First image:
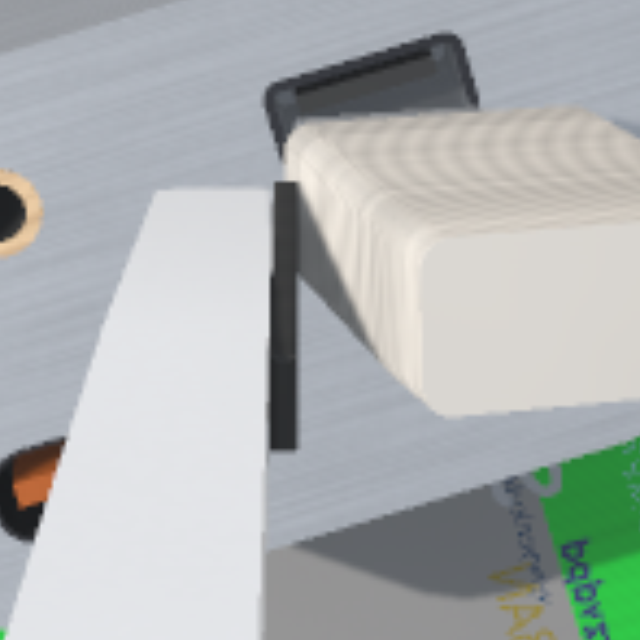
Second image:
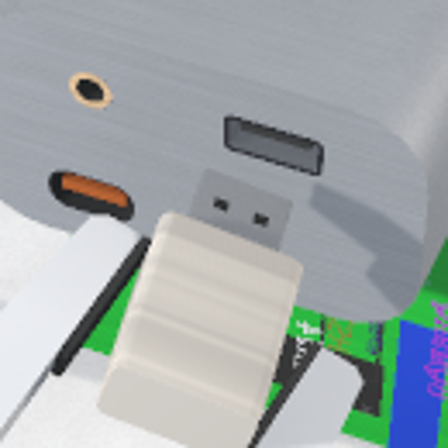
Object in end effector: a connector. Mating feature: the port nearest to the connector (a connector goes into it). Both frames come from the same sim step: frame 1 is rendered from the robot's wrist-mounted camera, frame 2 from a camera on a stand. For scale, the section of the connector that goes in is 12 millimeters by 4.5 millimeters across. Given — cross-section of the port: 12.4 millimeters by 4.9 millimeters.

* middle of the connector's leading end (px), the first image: (387, 146)
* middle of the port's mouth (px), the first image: (371, 101)
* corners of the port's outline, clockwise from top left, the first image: (272, 94), (450, 41), (470, 107), (292, 160)
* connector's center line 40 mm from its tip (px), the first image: (603, 313)
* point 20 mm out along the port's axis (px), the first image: (406, 201)
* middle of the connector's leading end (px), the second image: (244, 194)
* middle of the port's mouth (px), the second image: (273, 145)
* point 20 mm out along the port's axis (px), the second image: (214, 248)
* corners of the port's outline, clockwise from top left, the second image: (229, 118), (318, 145), (316, 172), (228, 145)
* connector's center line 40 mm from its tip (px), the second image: (176, 414)
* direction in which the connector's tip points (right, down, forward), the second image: [0.26, -0.65, 0.71]
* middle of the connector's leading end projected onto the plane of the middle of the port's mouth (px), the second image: (273, 145)
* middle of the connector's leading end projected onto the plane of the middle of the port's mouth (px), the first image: (371, 100)
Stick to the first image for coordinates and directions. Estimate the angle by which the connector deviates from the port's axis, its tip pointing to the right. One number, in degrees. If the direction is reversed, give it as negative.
-10
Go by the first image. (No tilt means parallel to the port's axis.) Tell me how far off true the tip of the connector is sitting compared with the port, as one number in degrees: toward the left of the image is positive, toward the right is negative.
10°
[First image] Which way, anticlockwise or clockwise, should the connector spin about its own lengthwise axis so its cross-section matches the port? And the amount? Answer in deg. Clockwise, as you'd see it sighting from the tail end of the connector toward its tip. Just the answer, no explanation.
anticlockwise, 16°
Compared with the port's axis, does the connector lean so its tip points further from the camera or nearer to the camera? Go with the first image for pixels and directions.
further
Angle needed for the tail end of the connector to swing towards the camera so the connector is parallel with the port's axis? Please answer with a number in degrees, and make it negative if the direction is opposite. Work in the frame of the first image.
-3
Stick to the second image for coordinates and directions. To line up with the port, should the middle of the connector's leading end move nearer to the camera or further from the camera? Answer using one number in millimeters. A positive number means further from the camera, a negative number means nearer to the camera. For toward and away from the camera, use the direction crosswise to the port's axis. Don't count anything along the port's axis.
0
